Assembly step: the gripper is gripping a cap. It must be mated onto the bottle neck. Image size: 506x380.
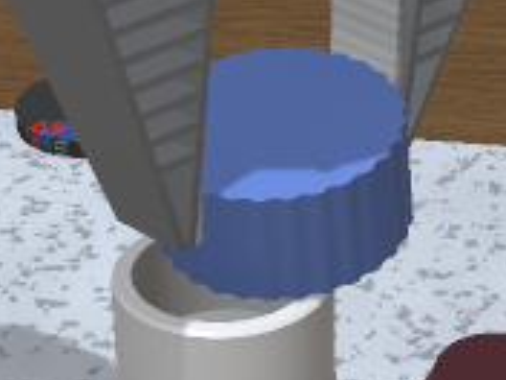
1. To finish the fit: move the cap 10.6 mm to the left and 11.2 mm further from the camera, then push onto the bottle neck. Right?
No. That move goes the wrong way. Tilt the cap's rear end 4° to the right and 6° further from the camera, pivoting on its leading end. Shift the cap 10.6 mm to the left and 11.2 mm nearer to the camera. Then push it straight on.
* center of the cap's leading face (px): (285, 219)
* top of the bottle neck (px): (222, 271)
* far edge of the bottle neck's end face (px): (222, 215)
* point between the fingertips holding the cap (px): (268, 183)
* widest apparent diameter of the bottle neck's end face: 214 px
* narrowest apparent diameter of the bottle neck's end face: 116 px
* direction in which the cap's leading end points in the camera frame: [0.07, 0.78, 0.62]
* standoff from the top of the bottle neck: 2.8 mm
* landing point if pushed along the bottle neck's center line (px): (285, 233)
